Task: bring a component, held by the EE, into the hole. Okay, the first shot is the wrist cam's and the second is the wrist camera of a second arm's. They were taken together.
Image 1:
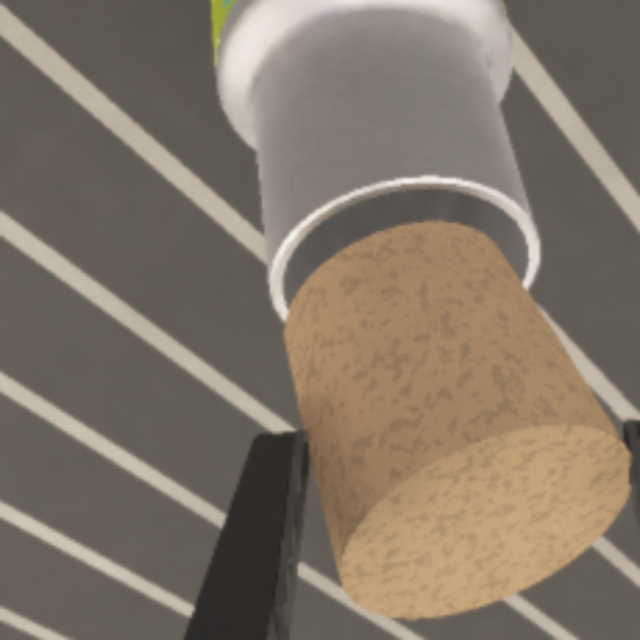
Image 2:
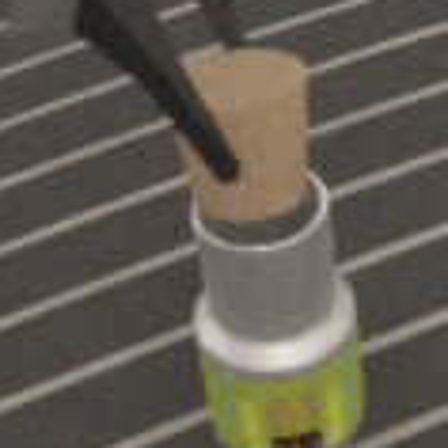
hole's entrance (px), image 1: (407, 276)
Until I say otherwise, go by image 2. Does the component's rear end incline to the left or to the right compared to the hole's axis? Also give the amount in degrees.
right, 1°
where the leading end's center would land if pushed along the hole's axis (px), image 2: (253, 208)
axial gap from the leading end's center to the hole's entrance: 5.1 mm
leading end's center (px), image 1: (397, 306)
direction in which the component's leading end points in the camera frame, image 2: [0.10, 0.75, 0.66]
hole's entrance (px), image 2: (259, 202)
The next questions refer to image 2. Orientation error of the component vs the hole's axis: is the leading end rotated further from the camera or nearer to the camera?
nearer
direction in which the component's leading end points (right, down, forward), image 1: [-0.34, -0.62, 0.71]
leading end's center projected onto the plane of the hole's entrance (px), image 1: (391, 271)
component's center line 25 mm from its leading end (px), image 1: (477, 493)
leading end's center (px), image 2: (250, 191)
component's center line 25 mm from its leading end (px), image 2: (238, 93)
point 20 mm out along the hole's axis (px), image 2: (249, 134)
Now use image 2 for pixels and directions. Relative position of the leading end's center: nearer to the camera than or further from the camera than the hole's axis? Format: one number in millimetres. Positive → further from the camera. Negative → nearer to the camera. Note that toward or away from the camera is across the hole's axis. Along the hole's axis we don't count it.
-1.6
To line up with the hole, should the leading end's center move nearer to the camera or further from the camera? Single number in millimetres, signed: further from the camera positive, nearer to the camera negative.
1.6
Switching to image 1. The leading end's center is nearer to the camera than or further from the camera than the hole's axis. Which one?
nearer
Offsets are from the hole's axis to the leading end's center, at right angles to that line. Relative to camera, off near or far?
Near
